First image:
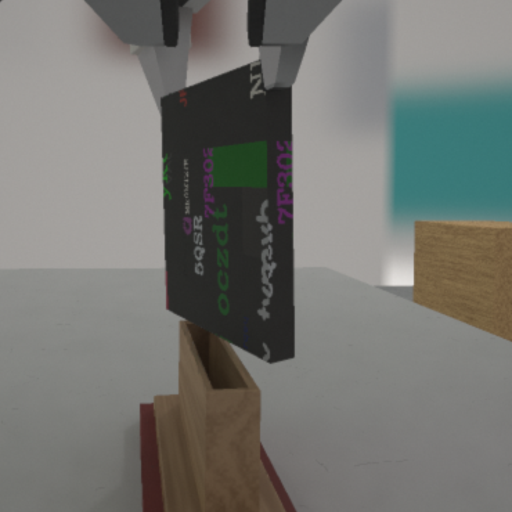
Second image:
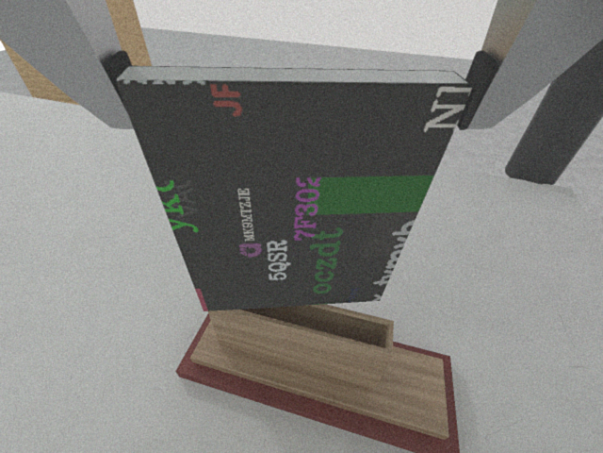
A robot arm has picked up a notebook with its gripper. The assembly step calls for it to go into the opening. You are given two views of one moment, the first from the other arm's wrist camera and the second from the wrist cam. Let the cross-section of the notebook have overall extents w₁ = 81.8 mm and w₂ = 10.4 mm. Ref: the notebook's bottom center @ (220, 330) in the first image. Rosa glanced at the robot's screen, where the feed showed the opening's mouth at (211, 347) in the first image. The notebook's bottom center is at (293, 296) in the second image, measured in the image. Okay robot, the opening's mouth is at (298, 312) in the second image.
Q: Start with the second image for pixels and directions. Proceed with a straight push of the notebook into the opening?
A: Not yet. Swing the notebook's back end 3° farther from the camera, pivoting on its bottom. Turn it 21° clockwise, as seen from its back end. Shift the notebook 3 mm right and 5 mm closer to the camera. Then guide it straight in.

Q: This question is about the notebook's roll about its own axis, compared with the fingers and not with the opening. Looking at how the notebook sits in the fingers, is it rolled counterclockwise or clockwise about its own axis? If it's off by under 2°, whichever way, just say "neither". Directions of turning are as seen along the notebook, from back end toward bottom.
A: counterclockwise
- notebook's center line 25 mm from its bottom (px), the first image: (218, 268)
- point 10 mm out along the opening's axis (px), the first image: (211, 322)
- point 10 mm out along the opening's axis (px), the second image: (299, 300)
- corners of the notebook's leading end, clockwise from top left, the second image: (207, 293), (373, 283), (378, 300), (204, 311)
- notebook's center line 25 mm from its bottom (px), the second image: (294, 264)
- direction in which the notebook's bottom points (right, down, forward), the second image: [-0.04, 0.70, 0.71]
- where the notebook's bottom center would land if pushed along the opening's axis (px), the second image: (293, 303)
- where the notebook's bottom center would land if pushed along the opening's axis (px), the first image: (219, 344)
